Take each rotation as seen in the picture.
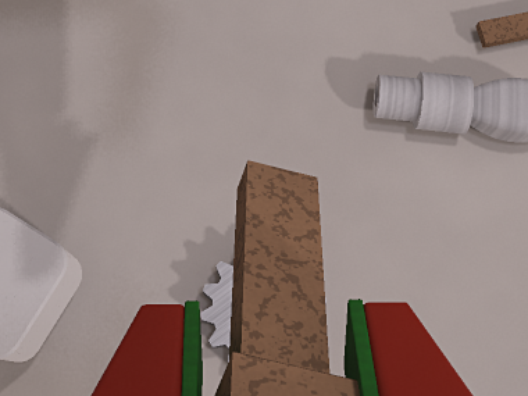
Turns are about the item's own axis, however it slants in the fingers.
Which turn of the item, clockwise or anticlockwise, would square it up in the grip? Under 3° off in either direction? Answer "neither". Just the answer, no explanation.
Anticlockwise

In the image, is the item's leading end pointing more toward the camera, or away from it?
Away

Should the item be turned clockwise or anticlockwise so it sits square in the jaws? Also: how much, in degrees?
Anticlockwise, 17°
